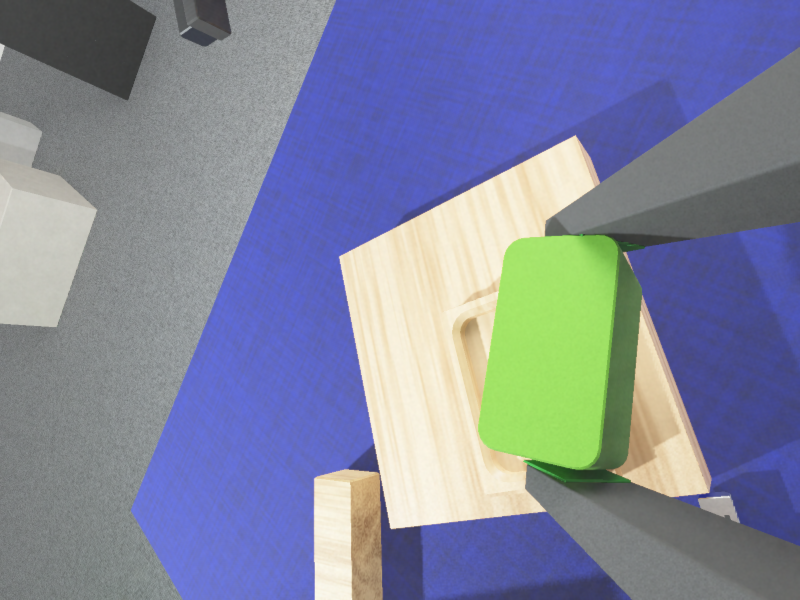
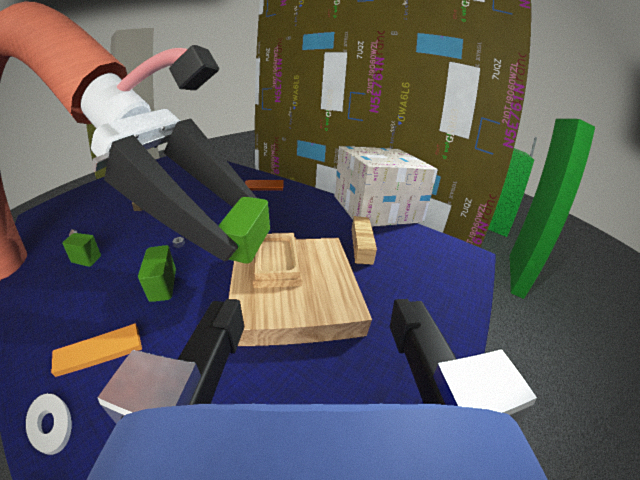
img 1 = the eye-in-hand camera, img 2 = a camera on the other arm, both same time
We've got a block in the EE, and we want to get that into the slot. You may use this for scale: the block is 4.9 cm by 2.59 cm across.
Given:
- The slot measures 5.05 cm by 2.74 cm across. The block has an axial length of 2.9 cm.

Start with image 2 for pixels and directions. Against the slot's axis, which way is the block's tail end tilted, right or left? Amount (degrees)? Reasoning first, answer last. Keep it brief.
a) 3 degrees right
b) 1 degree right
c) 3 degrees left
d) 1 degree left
Leading end at x=247, y=241
20 mm back along its center line: x=244, y=223
If it were straight, that would be at x=245, y=221
The difference has a component of 1.2 px left
At about 1.21 px/mm, that's 1.2 / 1.21 = 1.0 mm
Its tail end leans asin(1.0 / 20) = 3° that way, so its leading end points right
=> c
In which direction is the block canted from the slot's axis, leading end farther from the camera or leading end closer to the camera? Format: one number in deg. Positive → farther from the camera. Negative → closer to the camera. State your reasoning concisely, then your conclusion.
If it were straight, the block would be seen about 57° from end-on
It's seen about 48° from end-on
Its tail end leans 57 - 48 = 9° closer to the camera, so its leading end points farther from the camera
=> +9
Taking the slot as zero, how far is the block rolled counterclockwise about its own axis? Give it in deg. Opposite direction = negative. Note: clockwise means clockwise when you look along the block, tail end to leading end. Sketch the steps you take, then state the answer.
Across its leading end, its midline runs from x=235, y=239 to x=261, y=244
Matched to the slot, that would run from x=233, y=242 to x=262, y=240
So it's rolled about 22° clockwise
=> -22
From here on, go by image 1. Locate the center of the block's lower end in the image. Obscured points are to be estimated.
x=581, y=365
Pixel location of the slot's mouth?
x=511, y=385
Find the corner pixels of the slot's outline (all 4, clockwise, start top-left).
x=453, y=321, x=530, y=293, x=582, y=463, x=493, y=477
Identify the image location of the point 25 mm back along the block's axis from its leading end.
x=552, y=345
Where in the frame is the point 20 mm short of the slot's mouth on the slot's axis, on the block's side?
x=484, y=387
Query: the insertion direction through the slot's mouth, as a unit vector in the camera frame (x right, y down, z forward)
[0.56, 0.12, 0.82]
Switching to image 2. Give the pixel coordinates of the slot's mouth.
x=276, y=251
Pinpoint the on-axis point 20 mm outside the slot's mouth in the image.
x=275, y=231
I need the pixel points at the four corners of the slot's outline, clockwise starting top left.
x=261, y=236, x=289, y=235, x=294, y=268, x=260, y=270
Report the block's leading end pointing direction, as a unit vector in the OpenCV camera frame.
[-0.05, 0.76, 0.65]
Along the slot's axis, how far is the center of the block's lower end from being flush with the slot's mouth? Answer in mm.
10.8 mm
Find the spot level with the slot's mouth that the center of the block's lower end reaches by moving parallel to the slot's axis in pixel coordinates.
x=248, y=251
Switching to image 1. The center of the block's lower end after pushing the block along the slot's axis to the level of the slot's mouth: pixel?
x=591, y=365
